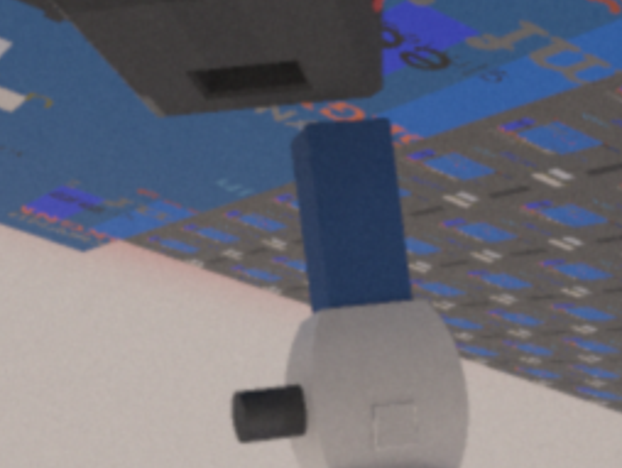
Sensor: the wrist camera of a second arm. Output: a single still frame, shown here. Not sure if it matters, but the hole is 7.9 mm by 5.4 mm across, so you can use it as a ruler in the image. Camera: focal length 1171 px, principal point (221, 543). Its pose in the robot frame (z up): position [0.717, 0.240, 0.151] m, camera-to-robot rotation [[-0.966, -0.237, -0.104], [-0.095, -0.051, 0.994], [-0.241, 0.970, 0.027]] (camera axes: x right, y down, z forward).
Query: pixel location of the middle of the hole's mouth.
(250, 80)
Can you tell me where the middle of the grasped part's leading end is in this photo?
(339, 128)
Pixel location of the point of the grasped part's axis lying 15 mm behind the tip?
(363, 317)
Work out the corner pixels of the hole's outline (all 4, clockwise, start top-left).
(191, 72), (294, 62), (307, 88), (209, 97)
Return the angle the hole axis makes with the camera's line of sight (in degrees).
70
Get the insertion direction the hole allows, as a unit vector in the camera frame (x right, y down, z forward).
[-0.01, -1.00, -0.03]
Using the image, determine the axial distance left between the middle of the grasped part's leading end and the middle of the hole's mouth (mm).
2
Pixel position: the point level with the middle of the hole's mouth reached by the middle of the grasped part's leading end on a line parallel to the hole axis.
(338, 97)
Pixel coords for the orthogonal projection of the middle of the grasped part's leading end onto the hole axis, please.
(250, 113)
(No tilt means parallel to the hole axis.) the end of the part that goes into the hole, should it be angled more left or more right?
right
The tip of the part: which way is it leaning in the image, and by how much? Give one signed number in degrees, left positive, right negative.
7°
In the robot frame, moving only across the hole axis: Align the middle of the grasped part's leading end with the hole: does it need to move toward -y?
Yes
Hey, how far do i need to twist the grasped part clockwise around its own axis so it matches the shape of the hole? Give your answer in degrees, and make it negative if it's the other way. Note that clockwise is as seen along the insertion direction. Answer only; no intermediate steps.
-27
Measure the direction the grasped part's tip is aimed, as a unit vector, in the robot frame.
[0.37, 0.02, -0.93]
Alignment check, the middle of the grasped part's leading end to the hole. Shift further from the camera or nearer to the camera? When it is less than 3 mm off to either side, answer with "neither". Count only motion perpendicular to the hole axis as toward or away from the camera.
Nearer
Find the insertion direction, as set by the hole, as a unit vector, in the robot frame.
[0.25, 0.03, -0.97]
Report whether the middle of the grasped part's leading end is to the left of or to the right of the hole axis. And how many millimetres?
7 mm right
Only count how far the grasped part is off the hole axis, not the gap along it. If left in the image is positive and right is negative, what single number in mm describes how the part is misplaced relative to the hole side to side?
-7 mm
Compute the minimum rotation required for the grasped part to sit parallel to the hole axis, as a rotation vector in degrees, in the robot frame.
[0, 7, 0]
